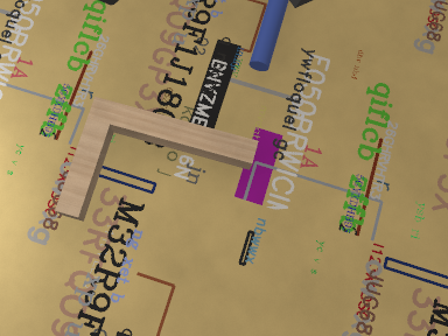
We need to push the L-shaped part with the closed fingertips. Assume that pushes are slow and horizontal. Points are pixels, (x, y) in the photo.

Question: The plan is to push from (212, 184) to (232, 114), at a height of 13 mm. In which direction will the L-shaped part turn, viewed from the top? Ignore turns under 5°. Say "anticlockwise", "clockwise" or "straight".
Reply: anticlockwise

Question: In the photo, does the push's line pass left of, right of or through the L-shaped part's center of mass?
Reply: Right of it

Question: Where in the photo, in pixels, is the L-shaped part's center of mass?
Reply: (141, 146)
